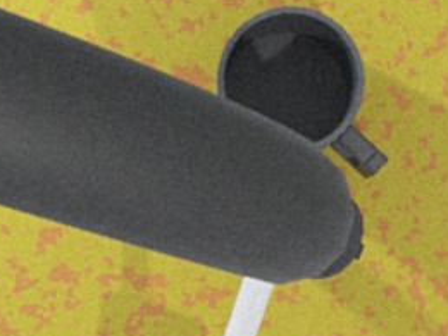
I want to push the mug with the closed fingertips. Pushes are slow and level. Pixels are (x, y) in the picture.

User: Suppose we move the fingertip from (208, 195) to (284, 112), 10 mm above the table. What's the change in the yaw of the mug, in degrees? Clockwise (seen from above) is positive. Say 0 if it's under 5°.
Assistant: 0
